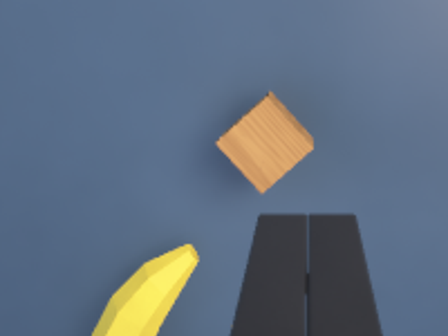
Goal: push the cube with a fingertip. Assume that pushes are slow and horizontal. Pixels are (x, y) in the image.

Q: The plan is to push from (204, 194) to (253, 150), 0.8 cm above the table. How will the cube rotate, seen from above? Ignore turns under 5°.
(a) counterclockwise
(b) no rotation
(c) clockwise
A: b
